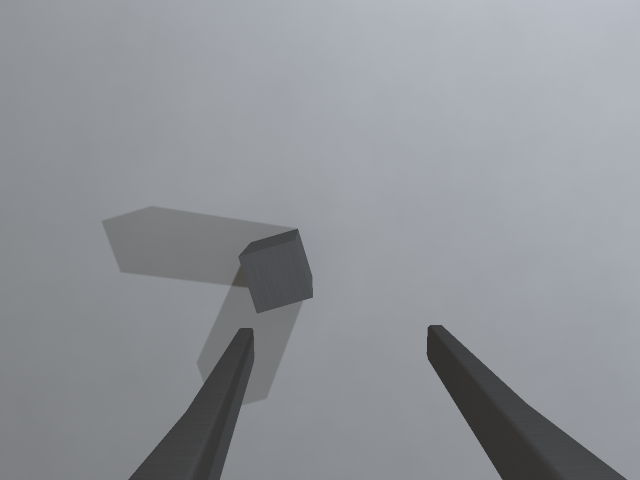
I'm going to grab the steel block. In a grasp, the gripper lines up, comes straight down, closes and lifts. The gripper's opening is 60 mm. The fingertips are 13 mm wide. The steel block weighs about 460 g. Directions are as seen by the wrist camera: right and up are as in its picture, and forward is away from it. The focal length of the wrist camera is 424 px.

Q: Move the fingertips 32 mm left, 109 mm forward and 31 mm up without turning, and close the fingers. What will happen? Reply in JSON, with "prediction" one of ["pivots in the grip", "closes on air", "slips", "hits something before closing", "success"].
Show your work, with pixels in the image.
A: Open fingertips: (229, 248) and (329, 247)
Their height above the table: 33 mm
Way in: clear.
The fingers overlap it by 18 mm from their tips.
Width at the pads: 35 mm
Once gripped, the pads press on it about 5° from head-on.
Weight: about 460 g
Center of mass: (279, 267), 14 mm horizontally from the middle of where it's gripped
The pads can hold that.
Answer: {"prediction": "success"}
